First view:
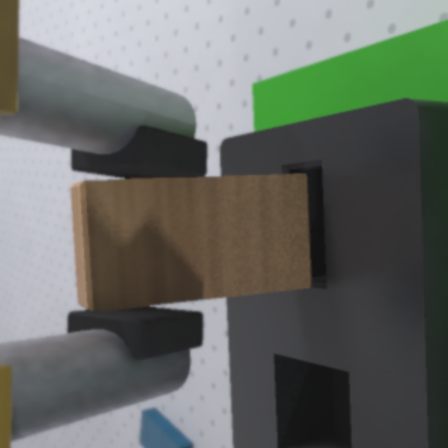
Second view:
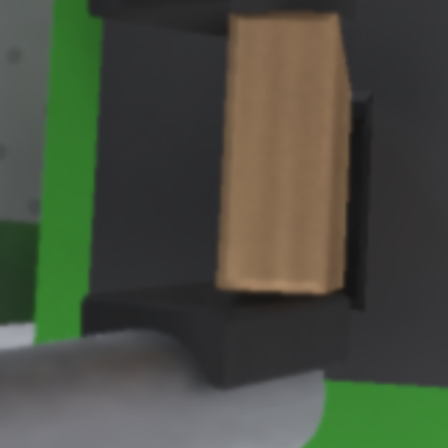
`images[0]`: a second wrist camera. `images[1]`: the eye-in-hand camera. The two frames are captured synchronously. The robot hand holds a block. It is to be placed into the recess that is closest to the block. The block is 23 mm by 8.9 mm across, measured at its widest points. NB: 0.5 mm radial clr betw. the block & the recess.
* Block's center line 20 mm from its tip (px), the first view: (212, 236)
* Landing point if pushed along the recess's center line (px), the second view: (313, 189)
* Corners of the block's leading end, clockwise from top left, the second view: (283, 98), (343, 100), (336, 279), (275, 276)

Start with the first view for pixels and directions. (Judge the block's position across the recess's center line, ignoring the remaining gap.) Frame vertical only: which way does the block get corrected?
Toward the top

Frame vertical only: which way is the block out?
Toward the bottom

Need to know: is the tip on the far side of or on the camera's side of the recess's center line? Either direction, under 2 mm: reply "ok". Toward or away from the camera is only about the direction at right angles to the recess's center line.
ok
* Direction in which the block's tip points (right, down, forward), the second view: [0.06, 0.08, 0.99]
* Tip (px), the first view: (299, 230)

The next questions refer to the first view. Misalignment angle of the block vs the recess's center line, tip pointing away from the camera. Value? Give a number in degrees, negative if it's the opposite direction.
-9

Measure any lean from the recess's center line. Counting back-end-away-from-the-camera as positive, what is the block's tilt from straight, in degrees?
9 degrees
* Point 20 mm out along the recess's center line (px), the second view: (278, 187)
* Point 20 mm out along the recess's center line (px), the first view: (226, 230)
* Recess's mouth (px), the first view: (303, 225)

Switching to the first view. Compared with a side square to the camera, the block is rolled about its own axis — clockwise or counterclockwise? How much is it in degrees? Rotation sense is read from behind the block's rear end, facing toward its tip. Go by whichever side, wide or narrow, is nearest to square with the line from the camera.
2 degrees clockwise
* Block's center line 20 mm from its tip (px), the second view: (298, 175)
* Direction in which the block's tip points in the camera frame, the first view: [0.92, -0.07, 0.38]
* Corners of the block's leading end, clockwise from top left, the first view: (287, 180), (307, 177), (311, 283), (292, 280)
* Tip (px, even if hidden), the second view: (309, 188)
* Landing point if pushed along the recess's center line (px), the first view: (306, 230)
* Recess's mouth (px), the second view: (319, 198)
